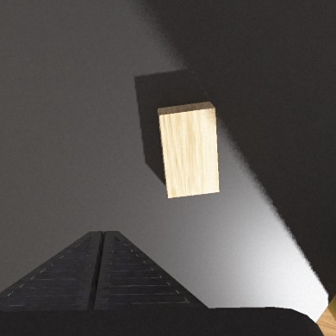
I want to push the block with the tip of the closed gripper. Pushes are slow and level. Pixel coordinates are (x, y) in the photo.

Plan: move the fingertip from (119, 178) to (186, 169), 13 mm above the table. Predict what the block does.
It slides, and turns counterclockwise by about 20° (seen from above).
